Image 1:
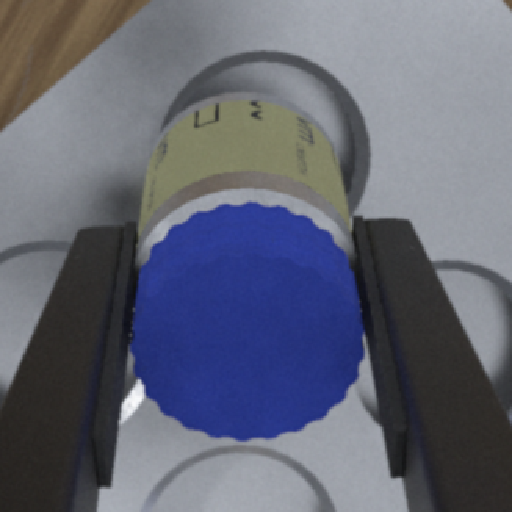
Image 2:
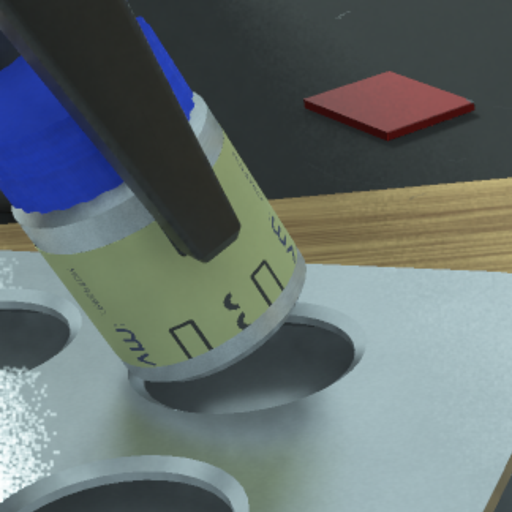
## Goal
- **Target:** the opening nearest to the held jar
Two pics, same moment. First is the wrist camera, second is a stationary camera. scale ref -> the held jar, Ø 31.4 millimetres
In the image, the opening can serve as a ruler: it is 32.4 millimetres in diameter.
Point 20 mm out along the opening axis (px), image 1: [276, 174]
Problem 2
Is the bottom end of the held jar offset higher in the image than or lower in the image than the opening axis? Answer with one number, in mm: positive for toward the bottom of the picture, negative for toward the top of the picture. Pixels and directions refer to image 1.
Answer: 1.8
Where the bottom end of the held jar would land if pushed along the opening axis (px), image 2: [226, 349]
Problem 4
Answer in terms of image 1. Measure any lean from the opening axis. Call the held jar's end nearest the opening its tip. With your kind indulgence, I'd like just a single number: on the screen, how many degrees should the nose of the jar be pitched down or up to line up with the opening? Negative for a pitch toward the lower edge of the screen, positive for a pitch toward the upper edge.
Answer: -22°
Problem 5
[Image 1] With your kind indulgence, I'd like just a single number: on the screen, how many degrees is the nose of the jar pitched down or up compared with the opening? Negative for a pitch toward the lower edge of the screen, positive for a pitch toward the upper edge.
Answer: +22°
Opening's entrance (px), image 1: [264, 158]
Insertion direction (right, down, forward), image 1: [-0.09, -0.09, 0.99]
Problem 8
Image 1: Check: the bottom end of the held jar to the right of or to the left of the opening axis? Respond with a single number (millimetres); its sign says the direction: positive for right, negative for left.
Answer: -3.9
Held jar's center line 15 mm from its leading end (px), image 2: [170, 245]
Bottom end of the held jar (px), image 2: [220, 319]
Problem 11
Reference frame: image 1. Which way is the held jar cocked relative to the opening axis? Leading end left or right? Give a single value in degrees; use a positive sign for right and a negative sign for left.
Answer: 3
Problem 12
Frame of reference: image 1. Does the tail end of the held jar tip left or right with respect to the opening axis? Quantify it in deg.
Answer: Left, 3°
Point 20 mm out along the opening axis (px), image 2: [228, 235]
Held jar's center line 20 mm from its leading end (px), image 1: [245, 239]
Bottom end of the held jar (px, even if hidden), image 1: [243, 173]
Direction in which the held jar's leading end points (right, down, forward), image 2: [0.37, 0.72, 0.59]
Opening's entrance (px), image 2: [248, 354]
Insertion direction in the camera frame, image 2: [0.05, 0.88, 0.47]
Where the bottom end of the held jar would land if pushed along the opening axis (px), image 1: [241, 168]
